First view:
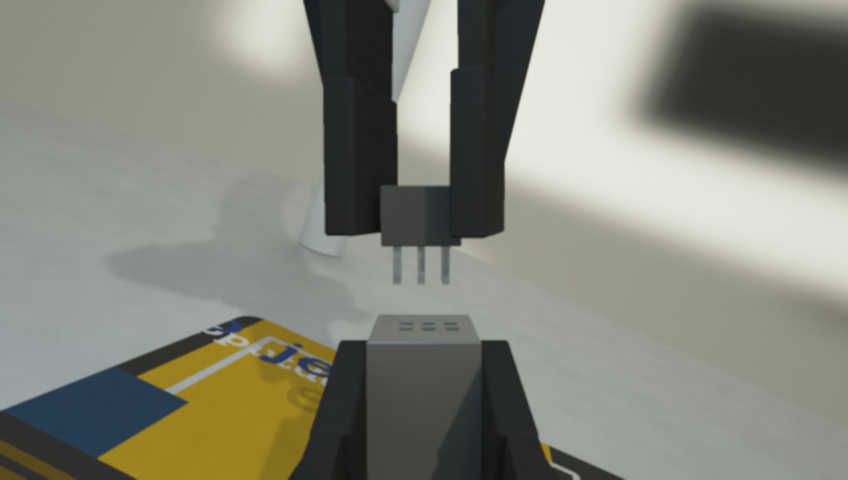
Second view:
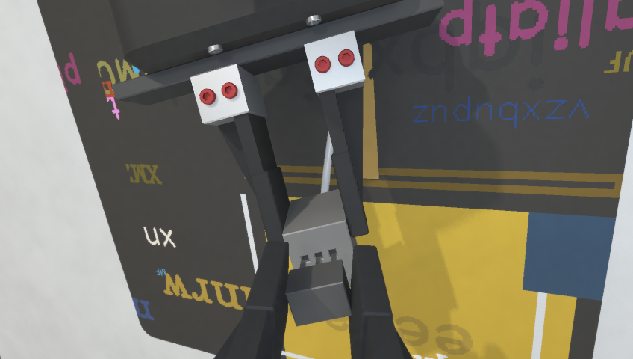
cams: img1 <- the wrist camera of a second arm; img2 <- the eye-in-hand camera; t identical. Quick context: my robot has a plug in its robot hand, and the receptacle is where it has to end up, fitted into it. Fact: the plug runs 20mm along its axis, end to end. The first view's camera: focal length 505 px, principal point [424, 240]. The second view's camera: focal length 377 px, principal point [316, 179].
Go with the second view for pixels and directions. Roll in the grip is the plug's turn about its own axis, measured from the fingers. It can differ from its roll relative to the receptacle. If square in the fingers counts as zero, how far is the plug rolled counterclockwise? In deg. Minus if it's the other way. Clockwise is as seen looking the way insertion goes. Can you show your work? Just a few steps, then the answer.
Across its tip, its midline runs from [303, 269] to [338, 261]
Square in the fingers, that would run from [302, 264] to [338, 266]
So it's rolled about 17° counterclockwise
=> 17
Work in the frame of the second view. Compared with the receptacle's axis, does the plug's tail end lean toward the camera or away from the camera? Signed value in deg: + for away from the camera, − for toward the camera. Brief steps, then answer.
If it were straight, the plug would be seen about 32° from end-on
It's seen about 32° from end-on
Its tail end leans 32 - 32 = 0°
=> 0
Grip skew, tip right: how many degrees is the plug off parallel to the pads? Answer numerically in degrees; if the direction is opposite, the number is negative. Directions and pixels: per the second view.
0
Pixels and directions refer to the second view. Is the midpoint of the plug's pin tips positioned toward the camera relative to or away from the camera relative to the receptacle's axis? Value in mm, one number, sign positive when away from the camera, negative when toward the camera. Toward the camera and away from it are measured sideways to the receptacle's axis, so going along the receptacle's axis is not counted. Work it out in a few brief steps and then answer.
The second view: tip at [320, 265], receptacle at [320, 262]
The first view: tip at [421, 282], receptacle at [428, 325]
Let g be the gap along the axis, d the offset away from the second view's camera, and s the offset to the right in the second view
s ≈ 0.1 mm
In the second view it looks 1.0 mm out along the axis: 0.52 g + 0.85 d = 1.0
In the first view it looks 9.2 mm out along the axis: 0.97 g + 0.22 d + 0.06 s = 9.2
Solving: g = 10.7 mm, d = -5.4 mm
=> -5.4
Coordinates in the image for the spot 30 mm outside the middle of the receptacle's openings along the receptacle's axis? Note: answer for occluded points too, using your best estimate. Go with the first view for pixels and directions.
[428, 191]
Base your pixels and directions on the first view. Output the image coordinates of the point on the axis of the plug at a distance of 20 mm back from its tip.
[421, 187]
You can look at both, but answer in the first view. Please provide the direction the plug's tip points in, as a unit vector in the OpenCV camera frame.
[0.00, 1.00, 0.06]
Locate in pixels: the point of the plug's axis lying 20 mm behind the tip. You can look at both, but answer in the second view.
[319, 304]
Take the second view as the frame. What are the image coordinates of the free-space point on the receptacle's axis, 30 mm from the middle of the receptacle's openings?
[318, 319]
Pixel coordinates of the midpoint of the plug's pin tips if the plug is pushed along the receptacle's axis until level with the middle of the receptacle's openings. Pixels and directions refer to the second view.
[321, 249]
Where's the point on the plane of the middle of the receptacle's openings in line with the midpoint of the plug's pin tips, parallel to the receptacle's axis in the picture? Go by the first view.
[421, 331]
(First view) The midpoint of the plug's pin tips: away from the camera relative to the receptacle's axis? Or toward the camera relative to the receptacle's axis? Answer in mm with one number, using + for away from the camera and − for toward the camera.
-5.1
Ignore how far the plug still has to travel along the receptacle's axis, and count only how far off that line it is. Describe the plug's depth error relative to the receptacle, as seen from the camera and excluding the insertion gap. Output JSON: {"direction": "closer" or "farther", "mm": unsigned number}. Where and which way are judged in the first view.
{"direction": "closer", "mm": 5.1}
